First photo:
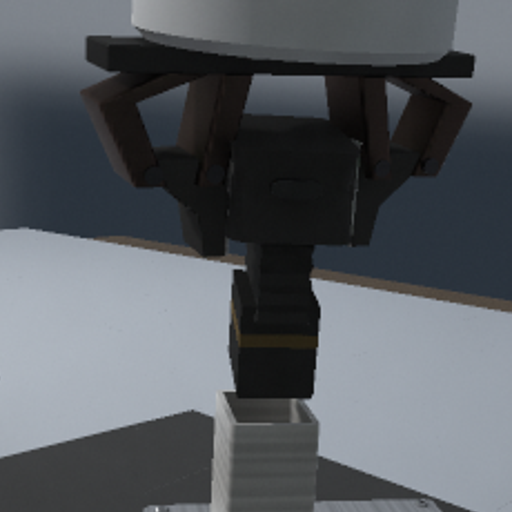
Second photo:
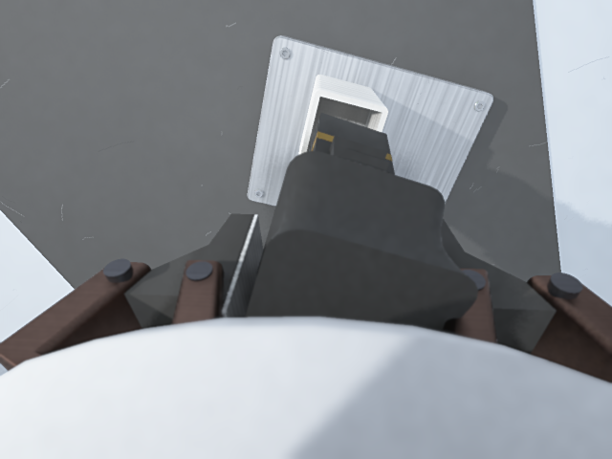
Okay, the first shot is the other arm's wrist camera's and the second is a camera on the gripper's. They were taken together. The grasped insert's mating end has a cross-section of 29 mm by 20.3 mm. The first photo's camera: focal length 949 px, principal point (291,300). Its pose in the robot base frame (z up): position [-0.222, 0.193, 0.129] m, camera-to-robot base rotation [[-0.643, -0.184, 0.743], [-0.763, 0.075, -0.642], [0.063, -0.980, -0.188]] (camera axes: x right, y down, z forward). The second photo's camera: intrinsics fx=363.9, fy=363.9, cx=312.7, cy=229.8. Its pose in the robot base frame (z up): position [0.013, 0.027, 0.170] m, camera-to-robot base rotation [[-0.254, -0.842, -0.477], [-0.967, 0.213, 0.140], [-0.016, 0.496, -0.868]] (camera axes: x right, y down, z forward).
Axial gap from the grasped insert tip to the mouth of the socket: 9.3 mm
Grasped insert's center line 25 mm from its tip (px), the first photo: (274,291)
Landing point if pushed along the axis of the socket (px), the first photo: (266,408)
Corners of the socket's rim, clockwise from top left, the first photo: (222,391), (291,391), (313,423), (237,423)
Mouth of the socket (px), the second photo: (339,148)

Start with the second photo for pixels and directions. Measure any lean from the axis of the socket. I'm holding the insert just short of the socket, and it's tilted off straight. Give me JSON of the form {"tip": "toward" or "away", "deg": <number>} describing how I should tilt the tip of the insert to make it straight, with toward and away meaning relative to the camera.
{"tip": "away", "deg": 8}

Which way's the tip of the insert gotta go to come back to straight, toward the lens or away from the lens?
Away

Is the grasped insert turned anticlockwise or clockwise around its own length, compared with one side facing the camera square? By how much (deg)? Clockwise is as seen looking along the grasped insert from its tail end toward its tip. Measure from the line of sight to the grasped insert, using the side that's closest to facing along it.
17° clockwise
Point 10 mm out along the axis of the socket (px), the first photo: (267,372)

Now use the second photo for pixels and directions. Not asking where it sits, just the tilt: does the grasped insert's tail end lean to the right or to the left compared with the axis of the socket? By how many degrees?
5° left

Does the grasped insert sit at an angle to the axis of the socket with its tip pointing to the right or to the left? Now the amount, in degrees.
5° right

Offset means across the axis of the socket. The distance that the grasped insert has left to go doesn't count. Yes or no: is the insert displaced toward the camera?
No

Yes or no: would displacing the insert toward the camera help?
Yes
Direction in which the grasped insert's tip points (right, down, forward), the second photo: [0.07, -0.62, 0.78]
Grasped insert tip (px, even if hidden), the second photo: (337,163)
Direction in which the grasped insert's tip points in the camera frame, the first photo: [-0.07, 0.94, 0.34]
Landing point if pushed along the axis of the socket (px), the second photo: (336,154)
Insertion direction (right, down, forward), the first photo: [-0.06, 0.98, 0.19]
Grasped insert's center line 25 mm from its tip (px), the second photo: (335,208)
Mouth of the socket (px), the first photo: (265,406)
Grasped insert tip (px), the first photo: (268,376)

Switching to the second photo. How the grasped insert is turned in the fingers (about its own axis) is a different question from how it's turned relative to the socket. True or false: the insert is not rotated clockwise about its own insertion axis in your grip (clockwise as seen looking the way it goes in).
False

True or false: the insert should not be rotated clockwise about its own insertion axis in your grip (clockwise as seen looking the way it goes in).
True

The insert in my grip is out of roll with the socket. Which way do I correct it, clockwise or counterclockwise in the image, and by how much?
Counterclockwise, by 3°.
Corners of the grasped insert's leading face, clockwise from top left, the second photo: (322,113), (383,133), (351,205), (297,189)
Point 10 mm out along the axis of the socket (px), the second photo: (340,157)

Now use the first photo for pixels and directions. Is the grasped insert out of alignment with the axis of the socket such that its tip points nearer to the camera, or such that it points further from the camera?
Further

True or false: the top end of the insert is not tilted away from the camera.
True
